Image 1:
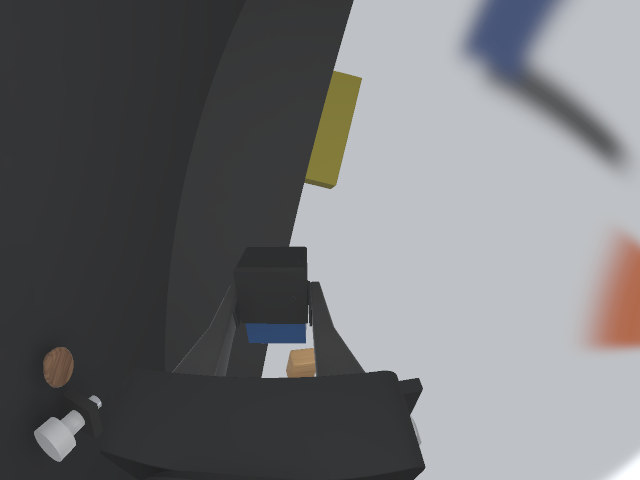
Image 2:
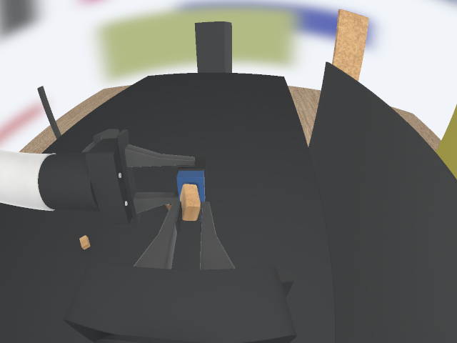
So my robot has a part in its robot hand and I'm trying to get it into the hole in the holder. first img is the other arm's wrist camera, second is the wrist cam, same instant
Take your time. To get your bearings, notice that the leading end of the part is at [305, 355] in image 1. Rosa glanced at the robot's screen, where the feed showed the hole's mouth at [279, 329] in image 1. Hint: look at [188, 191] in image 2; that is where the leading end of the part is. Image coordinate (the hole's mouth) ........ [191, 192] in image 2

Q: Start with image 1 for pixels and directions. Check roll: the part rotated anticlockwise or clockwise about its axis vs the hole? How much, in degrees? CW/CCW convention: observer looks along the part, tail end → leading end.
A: Clockwise, 16 degrees
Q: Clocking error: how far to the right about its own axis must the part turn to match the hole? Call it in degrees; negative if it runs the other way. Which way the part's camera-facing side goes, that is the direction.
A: -16
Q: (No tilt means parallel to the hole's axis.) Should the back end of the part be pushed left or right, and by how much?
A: Right, 10°
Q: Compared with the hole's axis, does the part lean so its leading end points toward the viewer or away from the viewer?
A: Toward
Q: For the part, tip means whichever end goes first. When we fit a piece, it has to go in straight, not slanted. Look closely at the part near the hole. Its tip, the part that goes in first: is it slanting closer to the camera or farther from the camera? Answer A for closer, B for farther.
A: A
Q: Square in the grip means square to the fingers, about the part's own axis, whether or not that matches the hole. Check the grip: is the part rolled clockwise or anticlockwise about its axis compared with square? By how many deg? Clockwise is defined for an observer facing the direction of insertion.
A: Clockwise, 17 degrees
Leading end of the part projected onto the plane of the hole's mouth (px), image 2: [190, 179]
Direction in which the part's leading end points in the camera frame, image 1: [0.20, -0.84, -0.51]
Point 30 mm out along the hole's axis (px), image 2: [188, 210]
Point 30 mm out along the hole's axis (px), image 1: [283, 363]
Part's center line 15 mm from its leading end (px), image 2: [190, 204]
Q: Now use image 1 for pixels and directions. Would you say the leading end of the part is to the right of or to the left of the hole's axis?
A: Right
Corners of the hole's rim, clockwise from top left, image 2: [183, 183], [197, 183], [198, 200], [185, 200]
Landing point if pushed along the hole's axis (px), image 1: [303, 329]
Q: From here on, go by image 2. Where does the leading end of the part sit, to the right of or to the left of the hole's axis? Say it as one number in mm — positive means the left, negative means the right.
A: 2.8
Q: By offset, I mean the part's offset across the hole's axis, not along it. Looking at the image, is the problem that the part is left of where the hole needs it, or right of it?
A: It's left of it.
